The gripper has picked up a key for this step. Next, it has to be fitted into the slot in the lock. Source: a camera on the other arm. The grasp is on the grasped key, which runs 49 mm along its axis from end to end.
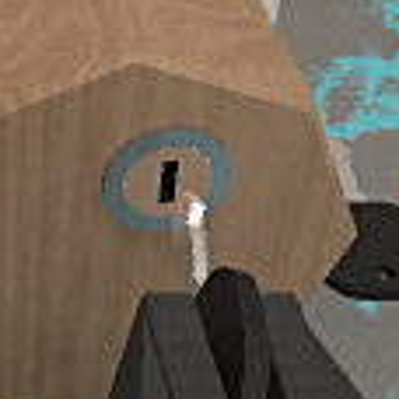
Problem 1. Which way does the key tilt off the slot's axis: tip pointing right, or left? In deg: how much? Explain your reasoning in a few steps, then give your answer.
Tip at (185, 199)
20 mm back along its center line: (198, 297)
If it were straight, that would be at (223, 300)
The difference has a component of 22.5 px left
At about 7.6 px/mm, that's 22.5 / 7.6 = 3.0 mm
Its rear end leans asin(3.0 / 20) = 9° that way, so its tip points right
Final answer: right, 9°
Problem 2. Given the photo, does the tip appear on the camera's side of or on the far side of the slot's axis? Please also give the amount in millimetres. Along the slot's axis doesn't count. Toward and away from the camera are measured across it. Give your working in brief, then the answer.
Tip at (185, 199), slot at (168, 182)
Gap along the axis ≈ 8.9 mm
Pushed straight in, it lands at (171, 160)
Its miss has a component of 19.5 px towards the camera
Scale that way ≈ 4.86 px/mm
Offset = 19.5 / 4.86 = 4.0 mm
Final answer: camera's side, 4.0 mm
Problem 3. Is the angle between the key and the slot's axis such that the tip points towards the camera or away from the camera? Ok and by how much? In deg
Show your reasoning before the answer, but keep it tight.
If it were straight, the key would be seen about 45° from end-on
It's seen about 40° from end-on
Its rear end leans 45 - 40 = 5° towards the camera, so its tip points away from the camera
Final answer: away, 5°
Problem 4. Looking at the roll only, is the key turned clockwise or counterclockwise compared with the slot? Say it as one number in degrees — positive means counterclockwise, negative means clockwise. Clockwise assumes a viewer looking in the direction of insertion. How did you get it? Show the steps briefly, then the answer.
Across its tip, its midline runs from (179, 198) to (191, 201)
Matched to the slot, that would run from (179, 199) to (192, 199)
So it's rolled about 17° clockwise
Final answer: -17
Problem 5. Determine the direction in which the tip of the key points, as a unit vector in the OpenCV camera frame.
[0.02, -0.56, 0.83]
